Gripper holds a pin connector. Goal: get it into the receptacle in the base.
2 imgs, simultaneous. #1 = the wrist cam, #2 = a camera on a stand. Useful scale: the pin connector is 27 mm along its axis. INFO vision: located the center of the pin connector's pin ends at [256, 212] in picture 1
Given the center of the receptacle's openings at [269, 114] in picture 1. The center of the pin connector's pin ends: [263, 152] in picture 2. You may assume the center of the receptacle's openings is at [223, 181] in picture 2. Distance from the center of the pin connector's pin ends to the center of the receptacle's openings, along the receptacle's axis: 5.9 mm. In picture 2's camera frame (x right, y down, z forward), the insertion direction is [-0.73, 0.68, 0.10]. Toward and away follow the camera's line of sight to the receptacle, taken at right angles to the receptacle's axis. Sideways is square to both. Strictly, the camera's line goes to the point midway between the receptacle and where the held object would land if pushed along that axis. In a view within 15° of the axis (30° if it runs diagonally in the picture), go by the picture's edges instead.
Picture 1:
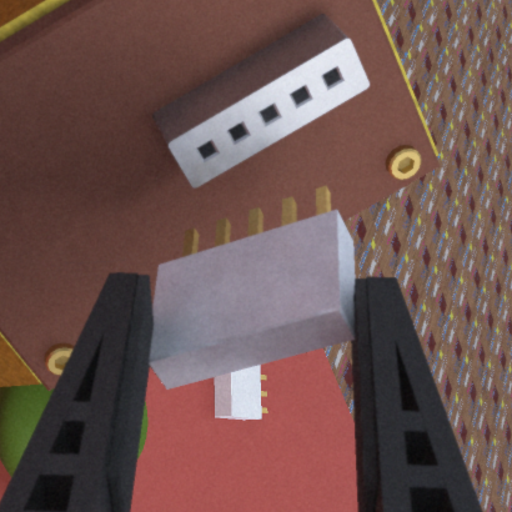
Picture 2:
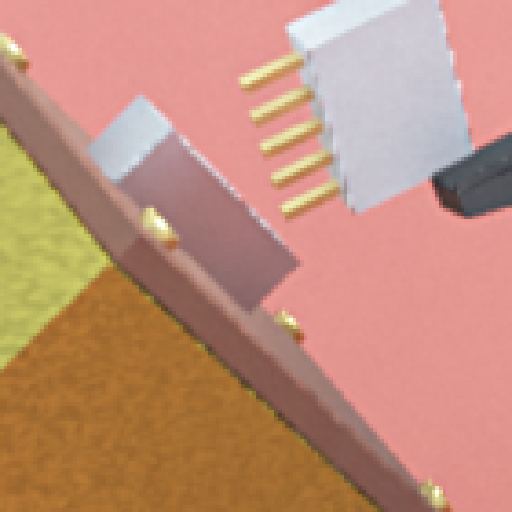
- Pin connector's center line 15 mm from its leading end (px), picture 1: [252, 284]
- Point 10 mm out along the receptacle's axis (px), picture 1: [293, 147]
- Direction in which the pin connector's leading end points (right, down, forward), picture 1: [0.08, -0.68, 0.73]
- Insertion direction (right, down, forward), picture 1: [-0.26, -0.55, 0.80]
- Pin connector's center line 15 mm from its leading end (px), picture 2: [365, 102]
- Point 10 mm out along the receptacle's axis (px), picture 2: [281, 124]
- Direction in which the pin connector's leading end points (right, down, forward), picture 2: [-0.85, 0.49, -0.19]
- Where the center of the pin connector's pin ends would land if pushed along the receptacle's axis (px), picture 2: [230, 184]
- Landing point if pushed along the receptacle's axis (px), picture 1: [243, 191]
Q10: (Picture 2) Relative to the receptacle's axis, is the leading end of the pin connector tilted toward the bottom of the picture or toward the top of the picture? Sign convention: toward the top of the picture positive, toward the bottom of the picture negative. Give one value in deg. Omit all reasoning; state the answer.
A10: 17
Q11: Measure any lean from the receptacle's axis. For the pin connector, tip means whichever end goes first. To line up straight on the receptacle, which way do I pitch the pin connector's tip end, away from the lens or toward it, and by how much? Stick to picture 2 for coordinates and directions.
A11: Away from the lens, 13°
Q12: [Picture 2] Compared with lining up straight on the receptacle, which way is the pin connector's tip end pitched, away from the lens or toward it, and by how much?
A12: Toward the lens, 13°
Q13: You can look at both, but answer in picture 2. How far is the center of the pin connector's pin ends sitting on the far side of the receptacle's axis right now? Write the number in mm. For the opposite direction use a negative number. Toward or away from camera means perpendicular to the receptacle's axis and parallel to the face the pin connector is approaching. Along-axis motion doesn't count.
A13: 12.5
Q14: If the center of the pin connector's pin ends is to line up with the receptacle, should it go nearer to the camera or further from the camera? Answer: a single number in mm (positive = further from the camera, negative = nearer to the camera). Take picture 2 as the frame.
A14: -12.5
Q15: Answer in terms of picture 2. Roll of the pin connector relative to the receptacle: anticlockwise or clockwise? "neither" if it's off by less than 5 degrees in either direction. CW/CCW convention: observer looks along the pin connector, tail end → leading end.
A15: neither
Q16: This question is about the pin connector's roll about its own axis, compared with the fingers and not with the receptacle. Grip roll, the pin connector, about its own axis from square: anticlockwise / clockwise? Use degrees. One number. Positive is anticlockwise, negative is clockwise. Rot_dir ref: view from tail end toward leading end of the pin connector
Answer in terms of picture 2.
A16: 23
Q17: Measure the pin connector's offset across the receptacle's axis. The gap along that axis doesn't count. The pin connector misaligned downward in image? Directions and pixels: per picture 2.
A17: Yes
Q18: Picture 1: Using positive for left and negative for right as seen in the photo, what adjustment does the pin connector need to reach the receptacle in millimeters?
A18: -9.2 mm
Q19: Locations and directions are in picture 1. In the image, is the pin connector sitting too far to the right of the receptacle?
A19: No
